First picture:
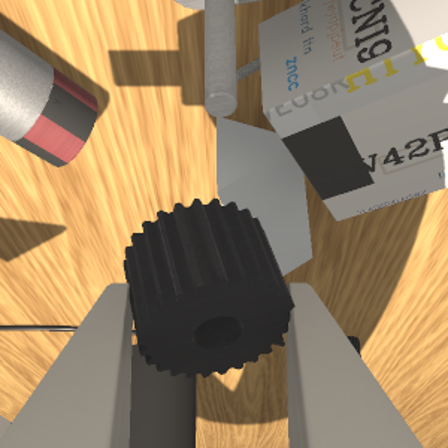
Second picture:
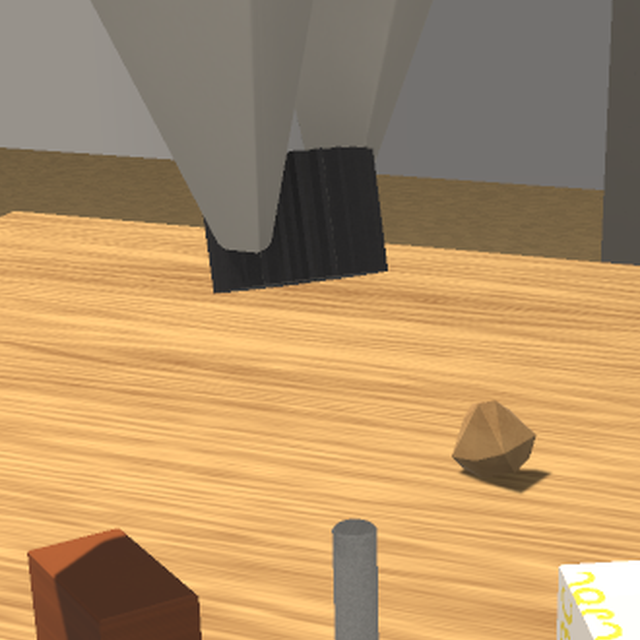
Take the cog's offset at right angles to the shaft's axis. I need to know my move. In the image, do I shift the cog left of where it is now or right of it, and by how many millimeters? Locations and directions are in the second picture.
Right of it, 7.2 mm
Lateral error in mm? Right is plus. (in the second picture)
-7.2 mm
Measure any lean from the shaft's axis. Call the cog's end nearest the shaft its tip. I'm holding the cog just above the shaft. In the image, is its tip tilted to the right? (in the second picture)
Yes
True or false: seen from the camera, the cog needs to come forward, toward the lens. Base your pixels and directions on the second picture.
False
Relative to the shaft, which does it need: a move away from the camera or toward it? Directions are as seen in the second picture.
away
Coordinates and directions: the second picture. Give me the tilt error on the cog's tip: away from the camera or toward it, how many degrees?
Toward the camera, 17°
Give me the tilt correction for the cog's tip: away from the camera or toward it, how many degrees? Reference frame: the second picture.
Away from the camera, 17°
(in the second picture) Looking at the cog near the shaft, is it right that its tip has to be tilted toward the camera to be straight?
No
